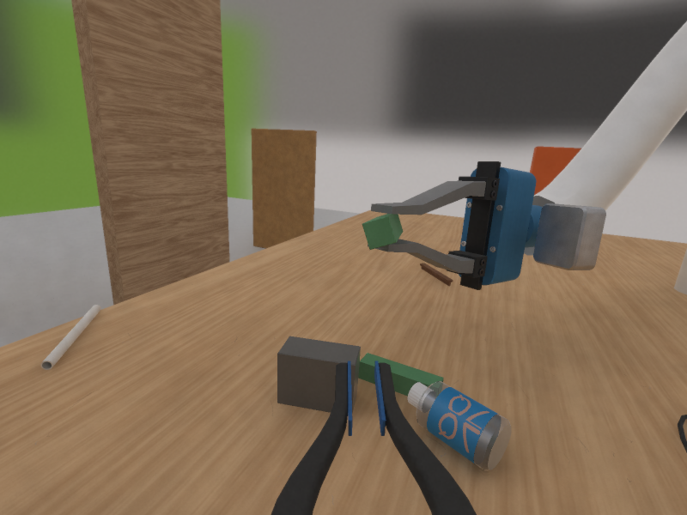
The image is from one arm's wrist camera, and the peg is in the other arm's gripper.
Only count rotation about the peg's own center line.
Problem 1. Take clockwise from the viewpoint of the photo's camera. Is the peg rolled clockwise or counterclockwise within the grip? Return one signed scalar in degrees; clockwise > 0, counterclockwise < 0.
-22
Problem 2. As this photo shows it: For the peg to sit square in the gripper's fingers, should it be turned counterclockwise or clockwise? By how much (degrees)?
22 deg clockwise
